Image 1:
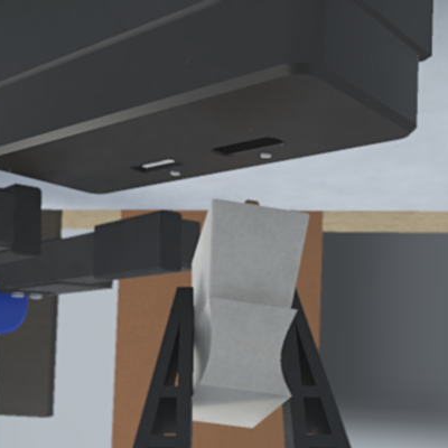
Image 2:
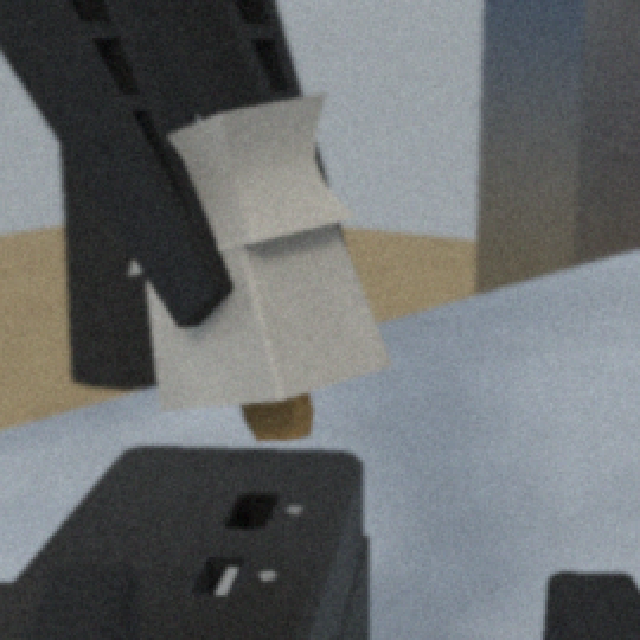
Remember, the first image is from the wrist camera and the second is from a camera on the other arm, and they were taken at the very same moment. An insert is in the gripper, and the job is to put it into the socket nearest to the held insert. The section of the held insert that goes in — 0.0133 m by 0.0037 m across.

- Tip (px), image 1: (248, 211)
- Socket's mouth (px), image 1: (247, 147)
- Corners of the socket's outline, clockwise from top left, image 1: (208, 150), (270, 136), (287, 144), (226, 156)
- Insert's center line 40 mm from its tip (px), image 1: (229, 405)
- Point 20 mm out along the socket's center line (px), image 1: (243, 249)
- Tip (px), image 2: (283, 438)
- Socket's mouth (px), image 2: (252, 509)
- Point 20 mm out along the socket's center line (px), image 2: (248, 367)
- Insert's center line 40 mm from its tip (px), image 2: (208, 134)
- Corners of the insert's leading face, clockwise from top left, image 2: (254, 441), (272, 436), (313, 434), (295, 440)
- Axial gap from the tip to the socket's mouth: 11.4 mm
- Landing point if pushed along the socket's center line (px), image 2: (285, 518)
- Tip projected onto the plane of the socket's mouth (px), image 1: (249, 156)
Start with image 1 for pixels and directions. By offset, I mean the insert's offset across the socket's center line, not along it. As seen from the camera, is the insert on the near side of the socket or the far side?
far
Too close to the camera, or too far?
Too far.
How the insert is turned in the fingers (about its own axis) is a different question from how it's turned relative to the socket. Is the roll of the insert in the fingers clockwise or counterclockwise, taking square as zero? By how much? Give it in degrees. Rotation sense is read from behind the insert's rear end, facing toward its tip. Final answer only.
Clockwise, 8 degrees
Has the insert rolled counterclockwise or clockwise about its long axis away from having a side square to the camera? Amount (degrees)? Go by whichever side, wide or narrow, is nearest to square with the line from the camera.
Clockwise, 8 degrees
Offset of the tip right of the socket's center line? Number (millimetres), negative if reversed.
+0.5
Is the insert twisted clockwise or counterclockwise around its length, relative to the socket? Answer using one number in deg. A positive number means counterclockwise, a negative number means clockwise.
+42
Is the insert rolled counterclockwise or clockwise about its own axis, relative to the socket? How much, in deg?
Counterclockwise, 42 degrees
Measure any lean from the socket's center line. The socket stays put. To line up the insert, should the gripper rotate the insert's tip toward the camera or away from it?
Rotate the tip 15° toward the camera.
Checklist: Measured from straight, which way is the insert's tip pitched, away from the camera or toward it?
The tip is pitched 15° away from the camera.
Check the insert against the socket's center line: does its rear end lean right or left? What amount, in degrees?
Left, 3 degrees
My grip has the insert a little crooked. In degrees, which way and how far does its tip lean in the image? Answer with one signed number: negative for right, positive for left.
-3°
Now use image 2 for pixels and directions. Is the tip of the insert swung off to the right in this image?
Yes.
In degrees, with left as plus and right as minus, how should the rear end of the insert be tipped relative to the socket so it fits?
-13°
